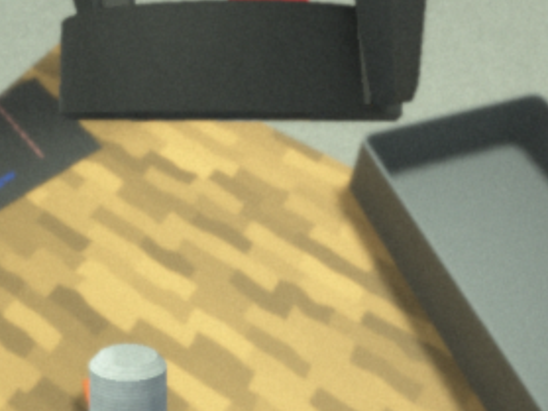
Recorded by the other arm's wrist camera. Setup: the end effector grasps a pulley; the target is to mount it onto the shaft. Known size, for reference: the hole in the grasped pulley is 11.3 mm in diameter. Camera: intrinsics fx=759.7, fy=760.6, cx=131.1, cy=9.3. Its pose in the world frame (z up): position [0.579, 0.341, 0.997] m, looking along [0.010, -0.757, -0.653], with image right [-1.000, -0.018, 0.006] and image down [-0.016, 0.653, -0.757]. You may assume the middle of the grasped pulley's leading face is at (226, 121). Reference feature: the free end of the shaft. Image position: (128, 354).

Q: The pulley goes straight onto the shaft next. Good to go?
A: Not yet. Tilt the pulley's back end 4.6° to the near side, pivoting on its leading end. Move the pulley 1.25 cm left and 0.20 cm to the far side. Then slide it straight on.

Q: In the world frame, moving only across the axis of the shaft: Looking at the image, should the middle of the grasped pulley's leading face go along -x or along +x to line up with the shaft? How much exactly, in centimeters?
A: +x, 1.24 cm

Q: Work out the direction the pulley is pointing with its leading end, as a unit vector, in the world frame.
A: [-0.01, 0.76, -0.65]

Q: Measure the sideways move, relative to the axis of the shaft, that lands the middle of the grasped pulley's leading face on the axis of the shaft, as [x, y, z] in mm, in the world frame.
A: [12.4, -1.7, -2.0]
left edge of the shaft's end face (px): (98, 354)
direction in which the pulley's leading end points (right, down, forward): [-0.01, 0.99, -0.15]
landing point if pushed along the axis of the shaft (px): (228, 363)
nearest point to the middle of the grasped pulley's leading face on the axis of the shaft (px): (128, 119)
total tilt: 4.6°
